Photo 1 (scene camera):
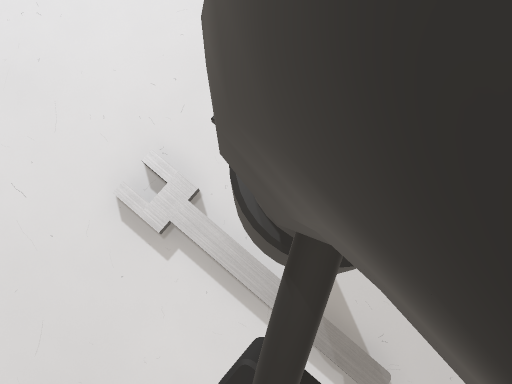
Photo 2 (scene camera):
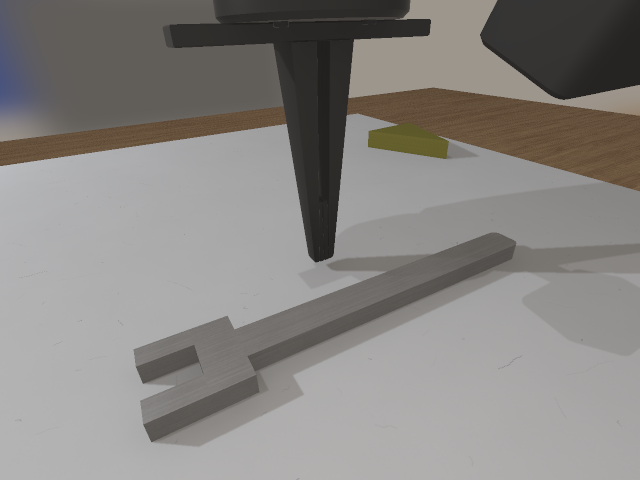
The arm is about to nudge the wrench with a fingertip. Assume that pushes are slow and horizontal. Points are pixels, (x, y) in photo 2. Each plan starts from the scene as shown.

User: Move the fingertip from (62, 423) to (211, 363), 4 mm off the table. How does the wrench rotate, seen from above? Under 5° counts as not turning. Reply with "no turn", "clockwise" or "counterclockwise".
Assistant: no turn

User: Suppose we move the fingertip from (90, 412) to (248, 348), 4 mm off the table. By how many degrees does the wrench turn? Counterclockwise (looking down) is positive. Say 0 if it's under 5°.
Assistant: 0

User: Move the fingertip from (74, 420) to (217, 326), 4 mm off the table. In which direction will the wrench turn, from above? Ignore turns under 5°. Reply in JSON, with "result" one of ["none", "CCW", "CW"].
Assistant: {"result": "CW"}
